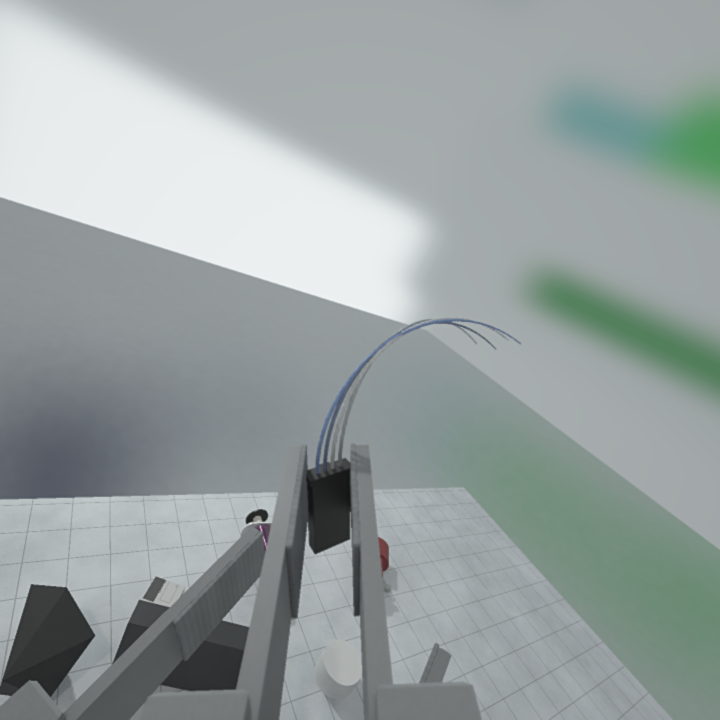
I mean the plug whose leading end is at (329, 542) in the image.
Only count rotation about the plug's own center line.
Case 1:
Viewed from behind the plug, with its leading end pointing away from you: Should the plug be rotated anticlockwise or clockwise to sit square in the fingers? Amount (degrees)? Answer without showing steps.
Clockwise, 28°
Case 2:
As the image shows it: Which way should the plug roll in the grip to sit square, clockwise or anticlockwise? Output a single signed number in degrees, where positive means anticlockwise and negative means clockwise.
-28
